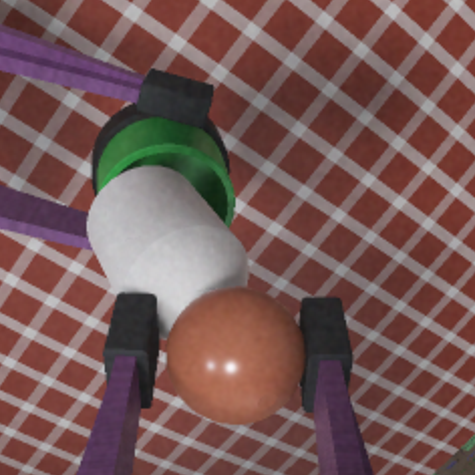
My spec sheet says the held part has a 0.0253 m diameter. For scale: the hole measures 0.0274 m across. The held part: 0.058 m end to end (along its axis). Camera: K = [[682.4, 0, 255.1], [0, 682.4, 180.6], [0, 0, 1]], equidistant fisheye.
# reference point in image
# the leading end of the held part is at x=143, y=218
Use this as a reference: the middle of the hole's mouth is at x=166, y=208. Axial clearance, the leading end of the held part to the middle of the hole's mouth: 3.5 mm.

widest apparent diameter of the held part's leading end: 112 px
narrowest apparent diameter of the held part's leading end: 92 px
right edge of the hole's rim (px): x=227, y=200
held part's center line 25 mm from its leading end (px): x=185, y=282
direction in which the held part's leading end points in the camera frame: [-0.45, -0.43, 0.78]
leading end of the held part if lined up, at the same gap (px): x=168, y=217
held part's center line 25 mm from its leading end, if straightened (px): x=150, y=286
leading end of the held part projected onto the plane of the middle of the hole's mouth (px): x=142, y=210
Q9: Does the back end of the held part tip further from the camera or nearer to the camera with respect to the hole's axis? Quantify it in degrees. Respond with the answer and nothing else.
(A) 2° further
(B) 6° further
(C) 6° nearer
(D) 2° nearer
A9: A
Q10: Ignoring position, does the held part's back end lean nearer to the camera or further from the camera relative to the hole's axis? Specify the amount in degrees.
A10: 2° further
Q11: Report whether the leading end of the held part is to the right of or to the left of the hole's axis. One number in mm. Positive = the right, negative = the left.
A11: -5.4
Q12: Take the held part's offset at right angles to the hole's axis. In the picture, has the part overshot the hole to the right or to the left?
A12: It has overshot to the left.
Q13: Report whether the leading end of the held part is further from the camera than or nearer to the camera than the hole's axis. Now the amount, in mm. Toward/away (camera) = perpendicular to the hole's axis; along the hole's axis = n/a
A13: 0.5 mm nearer
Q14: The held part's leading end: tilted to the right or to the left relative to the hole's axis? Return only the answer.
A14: left
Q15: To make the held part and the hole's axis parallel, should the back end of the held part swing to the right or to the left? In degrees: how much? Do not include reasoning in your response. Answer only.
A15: 15° left
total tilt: 15°
